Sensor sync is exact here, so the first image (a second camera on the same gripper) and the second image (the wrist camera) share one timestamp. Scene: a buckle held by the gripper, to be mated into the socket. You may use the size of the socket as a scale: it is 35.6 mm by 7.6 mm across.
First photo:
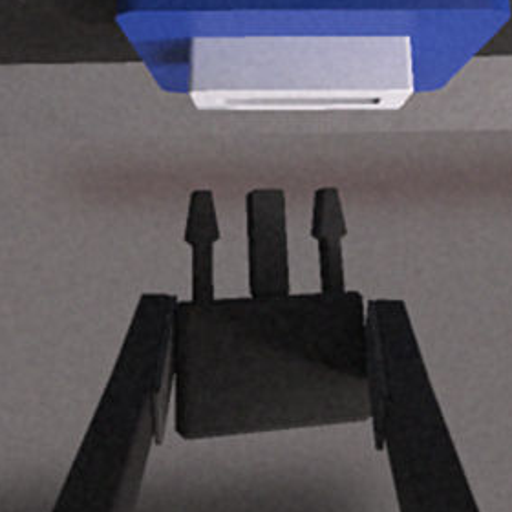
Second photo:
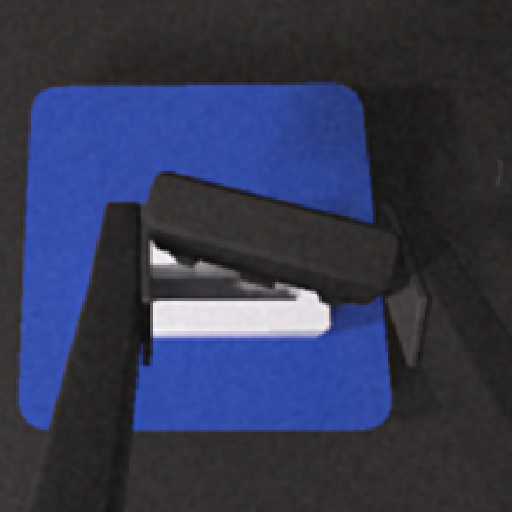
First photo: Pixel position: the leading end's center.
(264, 190)
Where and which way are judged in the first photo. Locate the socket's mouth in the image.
(299, 101)
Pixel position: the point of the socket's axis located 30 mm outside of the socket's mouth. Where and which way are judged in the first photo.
(301, 244)
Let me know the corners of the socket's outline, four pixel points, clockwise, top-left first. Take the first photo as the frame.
(217, 98), (382, 97), (378, 104), (219, 105)
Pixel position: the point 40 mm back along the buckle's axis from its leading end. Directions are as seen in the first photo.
(274, 402)
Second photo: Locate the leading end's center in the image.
(259, 269)
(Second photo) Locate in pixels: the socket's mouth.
(213, 282)
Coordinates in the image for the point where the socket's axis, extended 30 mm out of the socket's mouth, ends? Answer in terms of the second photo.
(221, 256)
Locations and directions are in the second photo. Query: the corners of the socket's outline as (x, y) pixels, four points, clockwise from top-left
(127, 263), (298, 262), (301, 300), (127, 301)
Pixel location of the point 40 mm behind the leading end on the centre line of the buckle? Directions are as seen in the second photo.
(270, 232)
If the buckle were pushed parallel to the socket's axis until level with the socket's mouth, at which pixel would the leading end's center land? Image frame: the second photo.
(250, 284)
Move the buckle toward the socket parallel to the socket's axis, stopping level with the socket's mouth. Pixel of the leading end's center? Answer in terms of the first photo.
(264, 101)
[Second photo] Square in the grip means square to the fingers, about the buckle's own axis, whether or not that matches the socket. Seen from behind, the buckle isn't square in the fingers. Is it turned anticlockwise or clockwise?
clockwise
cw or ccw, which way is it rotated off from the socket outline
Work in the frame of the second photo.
cw
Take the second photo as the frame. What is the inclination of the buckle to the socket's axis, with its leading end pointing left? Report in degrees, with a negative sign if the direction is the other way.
-2.6
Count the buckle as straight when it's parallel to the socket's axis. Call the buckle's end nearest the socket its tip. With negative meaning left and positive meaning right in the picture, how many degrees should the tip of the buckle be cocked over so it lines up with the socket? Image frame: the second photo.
-2.6°
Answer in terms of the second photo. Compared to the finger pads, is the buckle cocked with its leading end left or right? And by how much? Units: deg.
right, 4.3°
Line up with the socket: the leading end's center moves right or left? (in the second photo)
left
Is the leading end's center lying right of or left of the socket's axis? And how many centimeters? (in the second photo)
right, 0.8 cm
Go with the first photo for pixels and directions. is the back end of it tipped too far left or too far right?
right
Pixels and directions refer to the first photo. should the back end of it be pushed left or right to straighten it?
left
